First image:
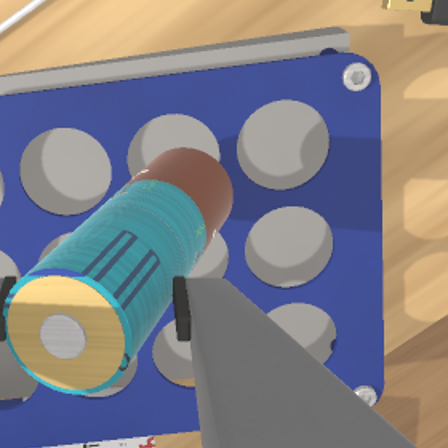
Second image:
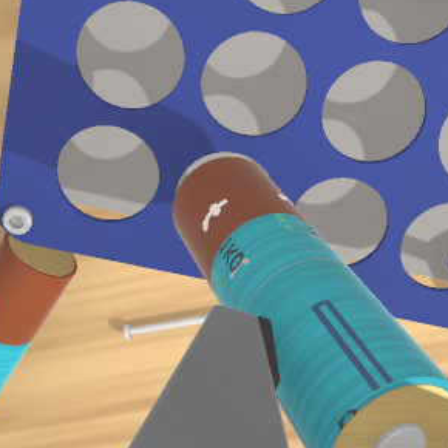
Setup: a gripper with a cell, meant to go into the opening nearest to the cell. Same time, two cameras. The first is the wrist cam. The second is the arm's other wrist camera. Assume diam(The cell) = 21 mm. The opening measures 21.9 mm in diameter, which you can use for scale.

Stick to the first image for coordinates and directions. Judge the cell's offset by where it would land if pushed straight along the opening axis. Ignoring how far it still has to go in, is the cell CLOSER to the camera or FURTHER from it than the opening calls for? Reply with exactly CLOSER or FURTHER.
FURTHER
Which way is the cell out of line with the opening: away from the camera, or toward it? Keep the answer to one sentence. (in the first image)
It is out of line away from the camera.
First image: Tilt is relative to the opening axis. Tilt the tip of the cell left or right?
Left
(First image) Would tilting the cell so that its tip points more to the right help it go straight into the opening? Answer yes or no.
no
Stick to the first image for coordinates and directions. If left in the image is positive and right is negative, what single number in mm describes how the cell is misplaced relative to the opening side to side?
-1.4 mm
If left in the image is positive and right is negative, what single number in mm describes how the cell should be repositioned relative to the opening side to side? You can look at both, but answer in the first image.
+1.4 mm
